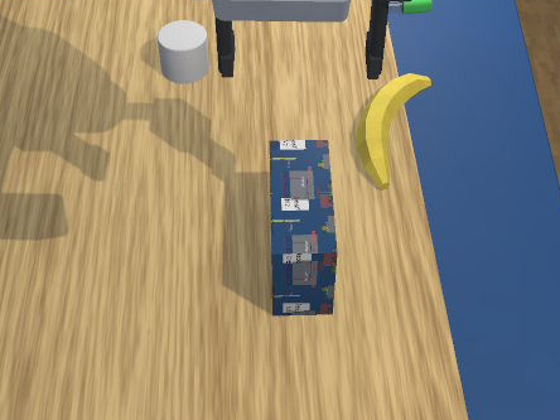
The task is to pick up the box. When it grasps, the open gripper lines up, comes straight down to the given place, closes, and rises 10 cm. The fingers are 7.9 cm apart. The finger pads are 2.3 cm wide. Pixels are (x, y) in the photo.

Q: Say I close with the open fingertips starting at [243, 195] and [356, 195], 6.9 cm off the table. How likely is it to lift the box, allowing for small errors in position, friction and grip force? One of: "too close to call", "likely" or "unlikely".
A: too close to call
